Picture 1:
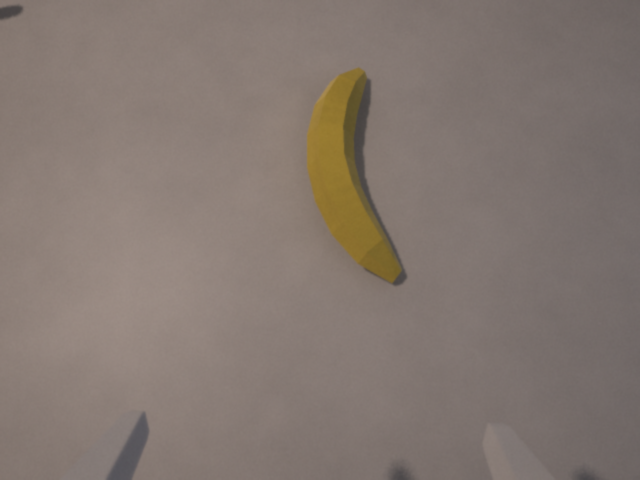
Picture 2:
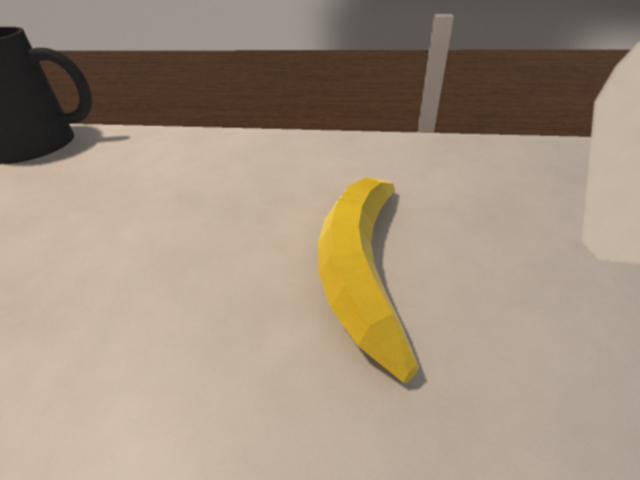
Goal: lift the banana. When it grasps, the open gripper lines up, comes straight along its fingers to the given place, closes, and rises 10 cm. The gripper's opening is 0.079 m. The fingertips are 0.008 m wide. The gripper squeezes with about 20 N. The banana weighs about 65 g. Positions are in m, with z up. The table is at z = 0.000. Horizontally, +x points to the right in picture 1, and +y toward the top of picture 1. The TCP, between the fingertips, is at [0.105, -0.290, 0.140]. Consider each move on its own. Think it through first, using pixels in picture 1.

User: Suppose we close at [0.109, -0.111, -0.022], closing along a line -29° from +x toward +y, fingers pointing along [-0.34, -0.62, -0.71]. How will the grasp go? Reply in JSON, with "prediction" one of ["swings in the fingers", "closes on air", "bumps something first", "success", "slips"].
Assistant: Open fingertips: [276, 114] and [371, 160]
Their height above the table: -0.022 m
Way in: a finger hits the table at [292, 67].
Answer: {"prediction": "bumps something first"}

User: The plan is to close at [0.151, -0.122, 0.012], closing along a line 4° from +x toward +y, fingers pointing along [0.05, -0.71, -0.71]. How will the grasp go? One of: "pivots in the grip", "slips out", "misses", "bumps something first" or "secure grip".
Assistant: Open fingertips: [327, 126] and [449, 120]
Their height above the table: 0.012 m
Way in: a finger hits the banana at [326, 94].
Answer: bumps something first

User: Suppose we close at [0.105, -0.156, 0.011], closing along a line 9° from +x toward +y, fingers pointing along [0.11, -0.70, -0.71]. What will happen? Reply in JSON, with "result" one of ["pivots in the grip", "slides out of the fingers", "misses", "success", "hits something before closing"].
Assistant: Open fingertips: [254, 178] and [380, 161]
Their height above the table: 0.011 m
Way in: clear.
The fingers overlap it by 0.025 m from their tips.
Width at the pads: 0.030 m
Once gripped, the pads press on it head-on.
Weight: about 65 g
Center of mass: [342, 164]
The pads can hold that.
Answer: {"result": "success"}

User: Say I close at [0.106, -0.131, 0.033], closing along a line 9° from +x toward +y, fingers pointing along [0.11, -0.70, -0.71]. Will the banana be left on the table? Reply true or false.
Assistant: Open fingertips: [253, 124] and [385, 107]
Their height above the table: 0.033 m
Way in: clear.
Between the pads: nothing. They close 0.006 m short of it.
Answer: true

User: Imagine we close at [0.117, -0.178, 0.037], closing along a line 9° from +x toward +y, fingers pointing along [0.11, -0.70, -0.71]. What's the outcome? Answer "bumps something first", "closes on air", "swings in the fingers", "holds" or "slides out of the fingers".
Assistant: Open fingertips: [267, 194] and [409, 174]
Their height above the table: 0.037 m
Way in: clear.
Between the pads: nothing. They close 0.012 m to the side of it.
Answer: closes on air
